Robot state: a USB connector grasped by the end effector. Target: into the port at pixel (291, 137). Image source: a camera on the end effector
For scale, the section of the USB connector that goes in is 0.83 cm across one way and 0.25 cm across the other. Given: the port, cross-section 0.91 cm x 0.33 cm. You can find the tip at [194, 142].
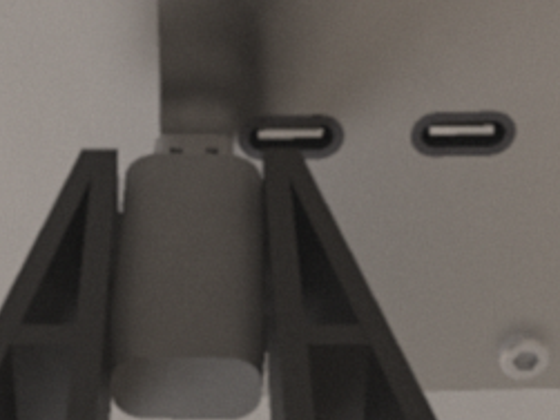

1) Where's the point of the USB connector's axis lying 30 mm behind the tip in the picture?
[188, 337]

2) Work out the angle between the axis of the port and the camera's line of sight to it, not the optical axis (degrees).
31°

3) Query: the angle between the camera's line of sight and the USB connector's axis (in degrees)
35°

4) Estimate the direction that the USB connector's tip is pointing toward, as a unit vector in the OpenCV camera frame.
[0.02, -0.55, 0.84]

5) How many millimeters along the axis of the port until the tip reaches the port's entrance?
0.4 mm

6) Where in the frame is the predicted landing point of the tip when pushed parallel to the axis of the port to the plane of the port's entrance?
[194, 140]

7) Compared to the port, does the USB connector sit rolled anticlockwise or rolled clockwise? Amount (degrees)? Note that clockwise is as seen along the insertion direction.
0°

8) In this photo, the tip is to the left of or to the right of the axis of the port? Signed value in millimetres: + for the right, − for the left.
-10.1

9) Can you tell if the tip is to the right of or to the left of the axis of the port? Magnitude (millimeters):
Left, 10.1 mm

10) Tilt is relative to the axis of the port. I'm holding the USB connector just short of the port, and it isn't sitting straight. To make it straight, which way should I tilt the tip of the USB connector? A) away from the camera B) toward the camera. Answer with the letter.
A

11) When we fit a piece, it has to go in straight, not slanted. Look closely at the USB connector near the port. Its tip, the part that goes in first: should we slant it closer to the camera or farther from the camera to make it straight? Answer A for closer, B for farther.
B
